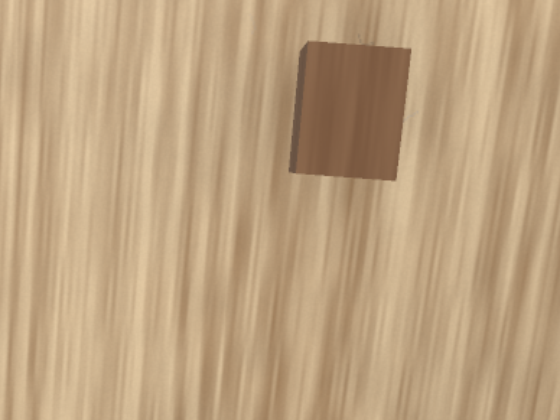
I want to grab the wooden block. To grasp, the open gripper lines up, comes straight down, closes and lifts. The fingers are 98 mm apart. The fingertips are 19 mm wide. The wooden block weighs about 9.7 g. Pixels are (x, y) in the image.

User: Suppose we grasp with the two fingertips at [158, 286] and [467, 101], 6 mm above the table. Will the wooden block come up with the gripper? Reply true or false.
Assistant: false
